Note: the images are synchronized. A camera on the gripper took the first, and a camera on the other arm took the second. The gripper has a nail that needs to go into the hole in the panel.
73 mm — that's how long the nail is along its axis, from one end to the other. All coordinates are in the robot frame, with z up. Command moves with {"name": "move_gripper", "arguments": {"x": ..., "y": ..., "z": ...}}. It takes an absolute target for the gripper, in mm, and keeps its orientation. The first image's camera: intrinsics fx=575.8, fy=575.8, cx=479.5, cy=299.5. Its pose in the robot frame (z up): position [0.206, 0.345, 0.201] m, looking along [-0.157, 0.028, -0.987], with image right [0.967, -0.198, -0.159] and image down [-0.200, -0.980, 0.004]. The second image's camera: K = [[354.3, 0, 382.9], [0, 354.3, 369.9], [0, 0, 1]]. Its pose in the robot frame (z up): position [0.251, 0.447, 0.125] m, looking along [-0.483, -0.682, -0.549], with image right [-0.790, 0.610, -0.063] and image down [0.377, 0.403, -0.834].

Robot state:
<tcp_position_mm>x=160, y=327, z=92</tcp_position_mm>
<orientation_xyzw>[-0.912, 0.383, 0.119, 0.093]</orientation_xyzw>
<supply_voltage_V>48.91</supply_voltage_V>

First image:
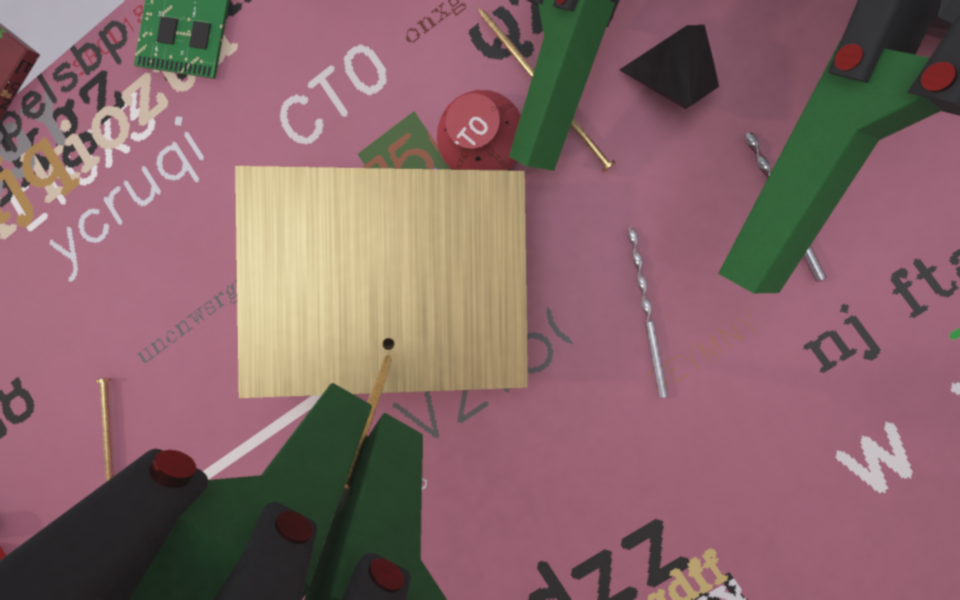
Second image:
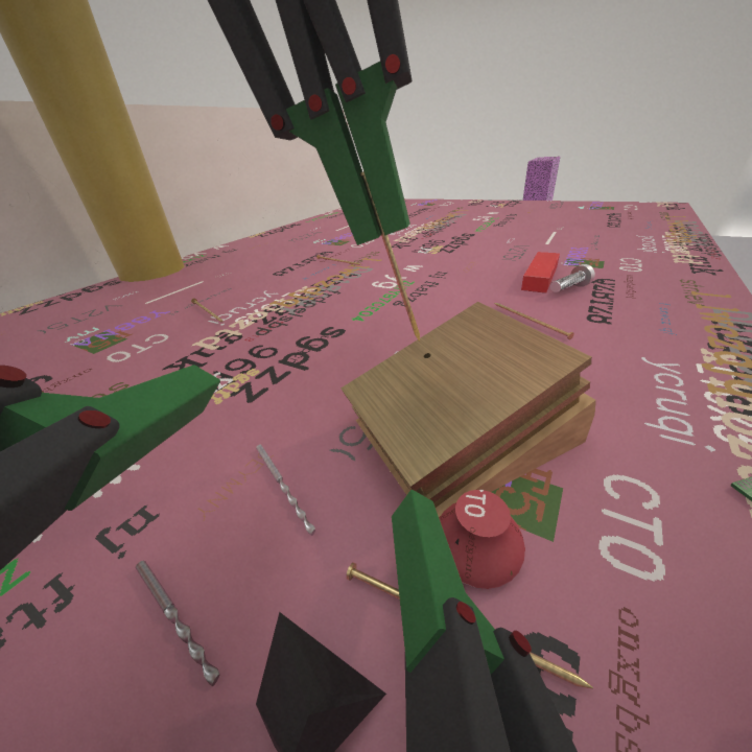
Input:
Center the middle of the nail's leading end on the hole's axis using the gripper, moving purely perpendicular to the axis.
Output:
{"name": "move_gripper", "arguments": {"x": 160, "y": 330, "z": 92}}
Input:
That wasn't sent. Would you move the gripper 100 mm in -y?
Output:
{"name": "move_gripper", "arguments": {"x": 160, "y": 227, "z": 92}}
